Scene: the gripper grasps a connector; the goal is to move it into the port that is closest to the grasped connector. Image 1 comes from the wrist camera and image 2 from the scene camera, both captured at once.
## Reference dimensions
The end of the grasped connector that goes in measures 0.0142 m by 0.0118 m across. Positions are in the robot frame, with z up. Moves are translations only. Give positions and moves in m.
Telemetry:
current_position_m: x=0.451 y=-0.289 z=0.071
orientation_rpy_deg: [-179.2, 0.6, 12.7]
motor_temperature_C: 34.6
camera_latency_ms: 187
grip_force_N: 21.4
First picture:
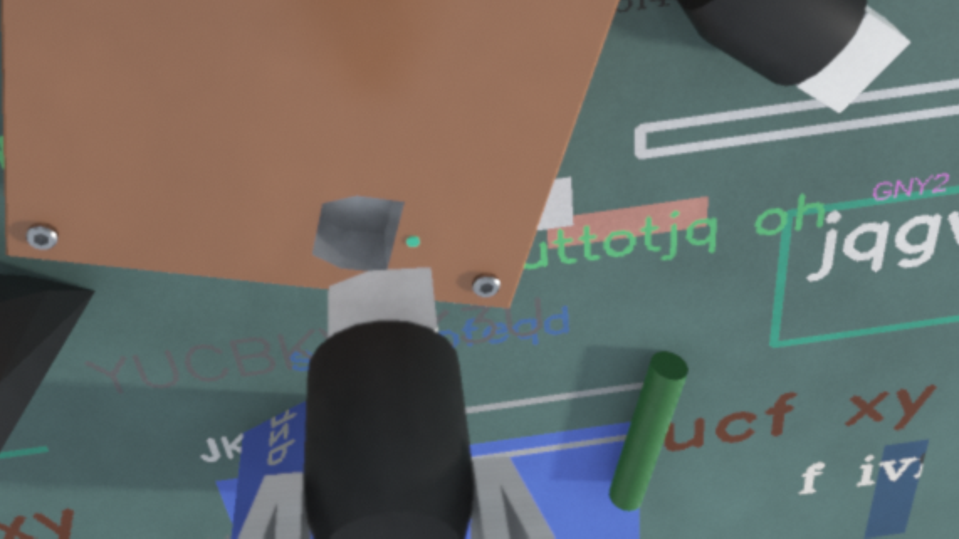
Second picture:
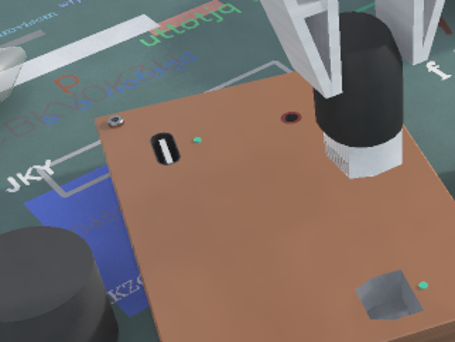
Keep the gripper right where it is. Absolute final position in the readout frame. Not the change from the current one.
x=0.451 y=-0.289 z=0.071

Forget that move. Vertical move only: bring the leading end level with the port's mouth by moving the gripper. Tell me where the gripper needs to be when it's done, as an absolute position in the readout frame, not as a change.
x=0.451 y=-0.289 z=0.041
